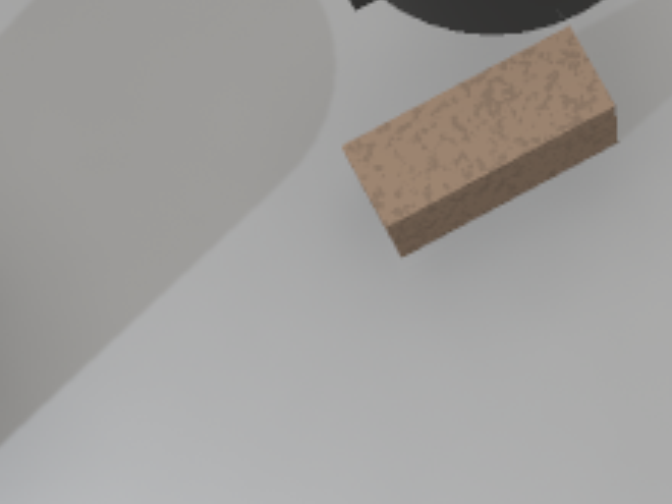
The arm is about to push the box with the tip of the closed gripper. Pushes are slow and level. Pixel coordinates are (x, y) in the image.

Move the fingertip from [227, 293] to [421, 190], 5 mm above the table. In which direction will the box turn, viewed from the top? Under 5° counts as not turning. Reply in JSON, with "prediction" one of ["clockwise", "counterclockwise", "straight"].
{"prediction": "straight"}
